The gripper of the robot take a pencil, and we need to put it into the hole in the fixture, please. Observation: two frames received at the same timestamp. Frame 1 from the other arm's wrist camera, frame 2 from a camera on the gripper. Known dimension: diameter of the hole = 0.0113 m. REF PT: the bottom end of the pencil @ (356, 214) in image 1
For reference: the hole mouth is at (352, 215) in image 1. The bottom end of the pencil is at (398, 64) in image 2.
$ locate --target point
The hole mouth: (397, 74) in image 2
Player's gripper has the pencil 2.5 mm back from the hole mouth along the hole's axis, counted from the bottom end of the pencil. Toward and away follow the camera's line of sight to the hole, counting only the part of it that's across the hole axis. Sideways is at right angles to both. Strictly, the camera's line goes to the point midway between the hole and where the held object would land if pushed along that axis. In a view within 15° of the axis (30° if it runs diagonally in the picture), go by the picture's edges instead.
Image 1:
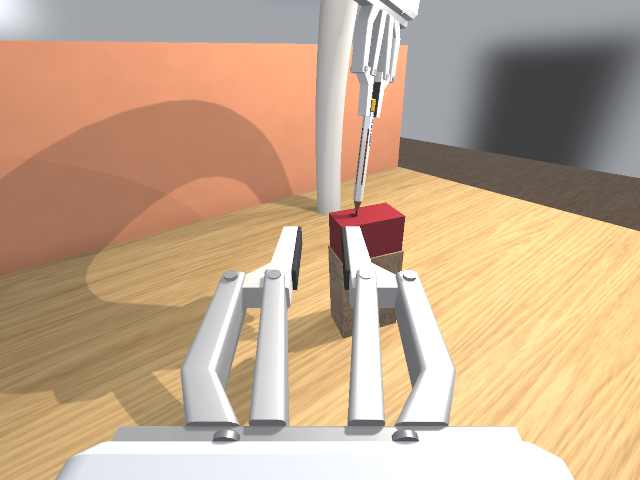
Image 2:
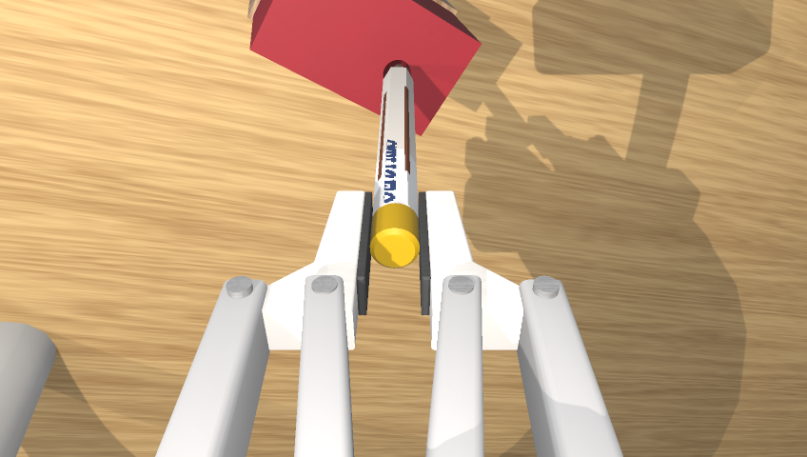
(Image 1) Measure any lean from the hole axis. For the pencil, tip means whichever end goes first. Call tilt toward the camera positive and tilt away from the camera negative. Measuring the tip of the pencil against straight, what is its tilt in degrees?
+8.6°
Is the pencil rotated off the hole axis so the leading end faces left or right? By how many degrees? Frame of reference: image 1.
Left, 6.1°
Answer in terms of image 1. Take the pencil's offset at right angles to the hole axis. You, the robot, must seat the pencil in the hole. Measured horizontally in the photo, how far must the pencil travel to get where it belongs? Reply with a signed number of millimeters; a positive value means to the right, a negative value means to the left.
-3.7 mm
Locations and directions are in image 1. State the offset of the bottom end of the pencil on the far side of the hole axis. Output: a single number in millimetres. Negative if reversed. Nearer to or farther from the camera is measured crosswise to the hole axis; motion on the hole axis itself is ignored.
-2.6
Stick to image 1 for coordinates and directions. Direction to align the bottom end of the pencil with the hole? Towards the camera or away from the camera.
Away
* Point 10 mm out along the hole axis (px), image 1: (353, 207)
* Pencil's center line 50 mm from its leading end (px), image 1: (361, 169)
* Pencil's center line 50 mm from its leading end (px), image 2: (397, 118)
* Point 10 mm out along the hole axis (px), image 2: (401, 83)
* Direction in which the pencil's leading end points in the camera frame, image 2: [0.00, -0.57, 0.82]
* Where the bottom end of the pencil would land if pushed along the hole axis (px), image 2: (397, 62)
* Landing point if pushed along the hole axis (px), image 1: (356, 216)
